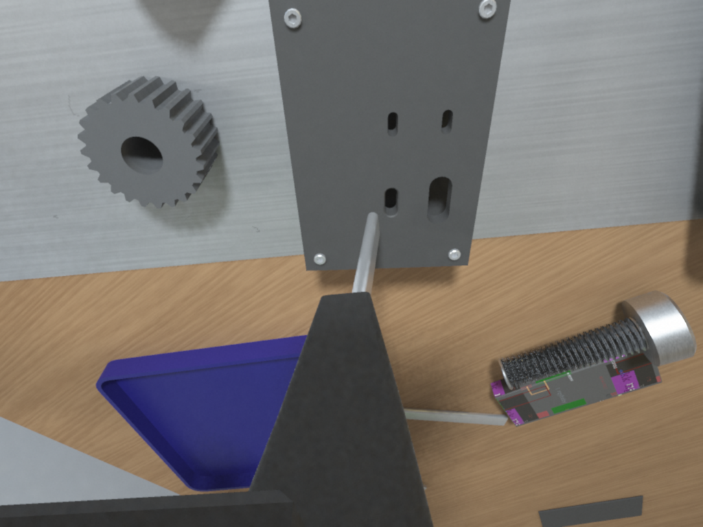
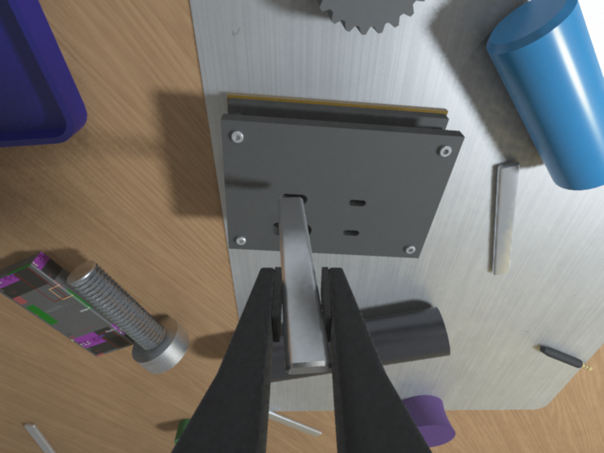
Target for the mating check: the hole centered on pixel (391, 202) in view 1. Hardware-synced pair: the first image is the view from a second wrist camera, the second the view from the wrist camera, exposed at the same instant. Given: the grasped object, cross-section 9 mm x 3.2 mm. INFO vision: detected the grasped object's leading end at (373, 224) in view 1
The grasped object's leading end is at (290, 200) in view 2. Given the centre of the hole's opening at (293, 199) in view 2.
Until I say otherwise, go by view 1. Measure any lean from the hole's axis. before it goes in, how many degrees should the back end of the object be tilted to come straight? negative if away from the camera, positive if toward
-4°

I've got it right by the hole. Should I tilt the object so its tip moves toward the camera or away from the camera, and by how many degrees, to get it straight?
Tip toward the camera, 4°

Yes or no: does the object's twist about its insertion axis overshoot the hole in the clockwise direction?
No

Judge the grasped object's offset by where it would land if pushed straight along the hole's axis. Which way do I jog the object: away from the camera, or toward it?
toward

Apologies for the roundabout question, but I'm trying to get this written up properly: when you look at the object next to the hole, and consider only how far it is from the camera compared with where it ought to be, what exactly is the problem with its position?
It's too far from the camera

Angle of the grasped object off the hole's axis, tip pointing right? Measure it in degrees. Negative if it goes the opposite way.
7

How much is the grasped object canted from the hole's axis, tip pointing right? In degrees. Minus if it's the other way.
7

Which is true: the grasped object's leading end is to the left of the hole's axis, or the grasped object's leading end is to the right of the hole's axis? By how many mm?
6 mm left
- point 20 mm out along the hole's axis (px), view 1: (396, 237)
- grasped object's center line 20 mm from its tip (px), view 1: (367, 261)
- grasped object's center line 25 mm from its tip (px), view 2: (294, 238)
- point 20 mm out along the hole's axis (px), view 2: (293, 231)
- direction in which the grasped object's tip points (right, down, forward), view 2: [-0.08, -0.52, 0.85]
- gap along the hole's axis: 10 mm
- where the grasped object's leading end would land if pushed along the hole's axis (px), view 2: (290, 185)
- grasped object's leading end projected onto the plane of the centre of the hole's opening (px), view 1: (372, 207)

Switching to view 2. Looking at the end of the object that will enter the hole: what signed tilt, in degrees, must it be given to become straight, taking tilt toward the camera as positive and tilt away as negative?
7°

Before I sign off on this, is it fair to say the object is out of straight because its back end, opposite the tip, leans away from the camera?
No
